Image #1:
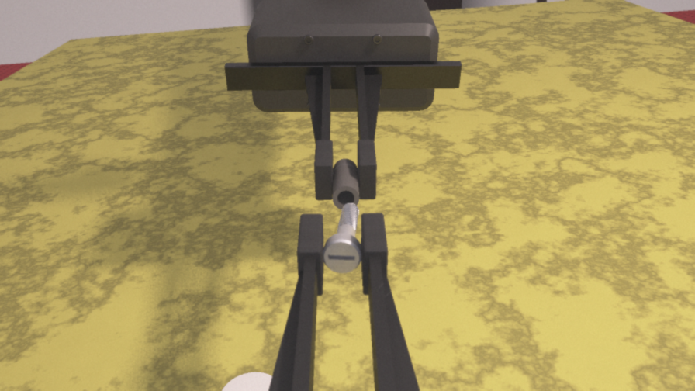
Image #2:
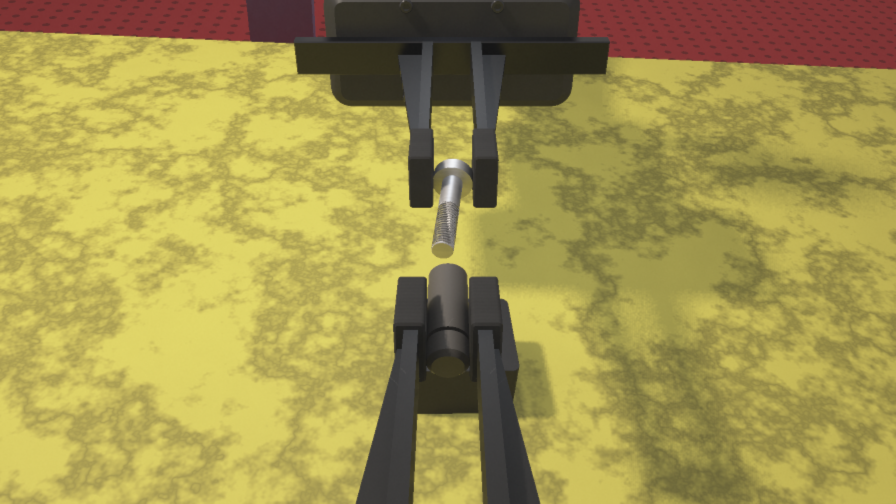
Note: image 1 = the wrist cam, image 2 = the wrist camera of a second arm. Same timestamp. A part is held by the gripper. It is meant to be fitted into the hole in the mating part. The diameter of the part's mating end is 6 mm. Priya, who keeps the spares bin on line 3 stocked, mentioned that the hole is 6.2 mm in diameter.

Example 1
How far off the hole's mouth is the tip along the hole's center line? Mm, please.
9.8 mm

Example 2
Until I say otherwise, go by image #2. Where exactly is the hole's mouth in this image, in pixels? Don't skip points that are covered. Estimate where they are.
(448, 277)

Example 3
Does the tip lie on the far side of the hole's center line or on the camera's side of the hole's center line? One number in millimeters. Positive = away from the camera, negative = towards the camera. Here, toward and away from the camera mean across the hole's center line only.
0.0

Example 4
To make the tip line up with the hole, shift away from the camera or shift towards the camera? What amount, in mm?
0.0 mm

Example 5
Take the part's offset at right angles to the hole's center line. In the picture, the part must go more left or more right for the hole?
More right

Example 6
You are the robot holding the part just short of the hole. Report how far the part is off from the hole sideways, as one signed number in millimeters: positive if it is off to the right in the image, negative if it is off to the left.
-1.4 mm

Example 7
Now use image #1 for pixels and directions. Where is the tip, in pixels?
(350, 210)

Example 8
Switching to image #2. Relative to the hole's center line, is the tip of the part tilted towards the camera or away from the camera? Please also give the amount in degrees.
1° away

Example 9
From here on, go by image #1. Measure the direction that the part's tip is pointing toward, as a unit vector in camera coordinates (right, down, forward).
[0.08, -0.40, 0.91]

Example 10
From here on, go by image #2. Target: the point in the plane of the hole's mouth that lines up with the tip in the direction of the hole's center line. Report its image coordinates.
(442, 277)

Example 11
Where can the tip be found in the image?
(442, 250)

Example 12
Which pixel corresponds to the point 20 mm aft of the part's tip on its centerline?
(449, 201)

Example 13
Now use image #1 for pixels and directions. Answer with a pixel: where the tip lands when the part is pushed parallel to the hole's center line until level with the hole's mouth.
(349, 198)

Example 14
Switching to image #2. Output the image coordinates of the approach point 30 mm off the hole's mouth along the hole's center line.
(448, 202)

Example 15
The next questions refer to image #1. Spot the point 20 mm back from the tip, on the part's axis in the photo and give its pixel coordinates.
(345, 237)

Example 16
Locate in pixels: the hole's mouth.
(345, 198)

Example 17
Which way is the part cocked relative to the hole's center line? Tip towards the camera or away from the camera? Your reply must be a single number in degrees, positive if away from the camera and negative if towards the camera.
+1
